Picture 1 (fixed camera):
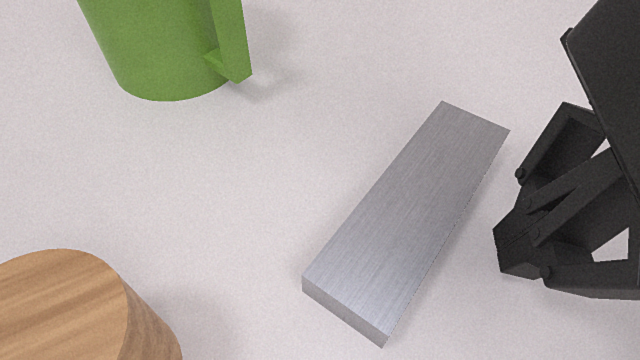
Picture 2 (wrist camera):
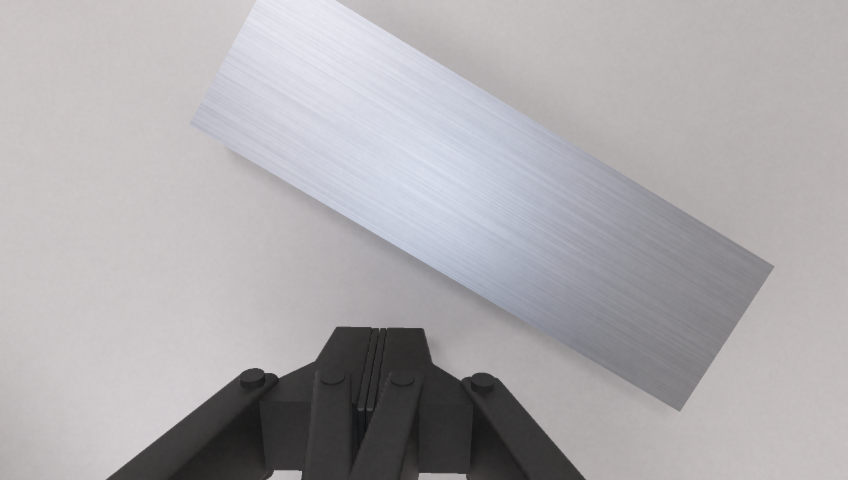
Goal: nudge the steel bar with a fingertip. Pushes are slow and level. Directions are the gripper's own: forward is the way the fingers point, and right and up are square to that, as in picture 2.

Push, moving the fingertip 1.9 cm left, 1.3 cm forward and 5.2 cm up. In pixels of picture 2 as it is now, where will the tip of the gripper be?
(301, 129)

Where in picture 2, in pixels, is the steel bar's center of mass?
(480, 196)

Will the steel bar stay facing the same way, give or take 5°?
No.

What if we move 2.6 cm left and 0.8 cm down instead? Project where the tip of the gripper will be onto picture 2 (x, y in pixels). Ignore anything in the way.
(275, 383)
